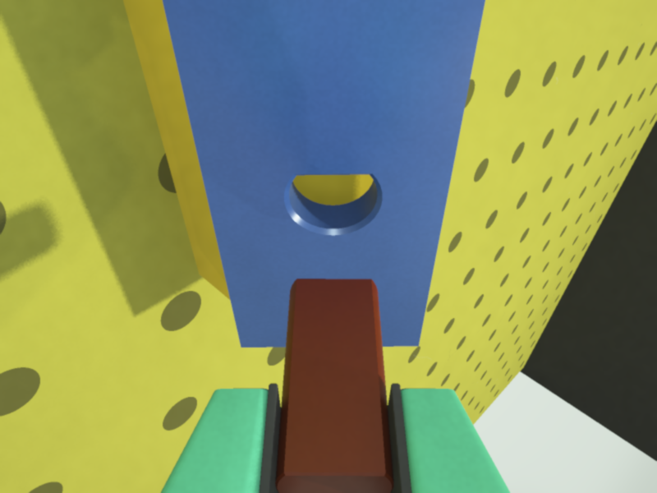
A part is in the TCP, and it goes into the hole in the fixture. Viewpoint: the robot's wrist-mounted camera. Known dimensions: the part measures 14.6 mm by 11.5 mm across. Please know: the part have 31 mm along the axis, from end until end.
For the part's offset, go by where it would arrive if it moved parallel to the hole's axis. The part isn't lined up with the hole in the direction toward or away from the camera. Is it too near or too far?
Too far
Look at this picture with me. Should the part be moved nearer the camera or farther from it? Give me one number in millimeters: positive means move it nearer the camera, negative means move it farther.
+6.2 mm
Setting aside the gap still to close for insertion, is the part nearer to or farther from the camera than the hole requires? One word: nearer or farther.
farther
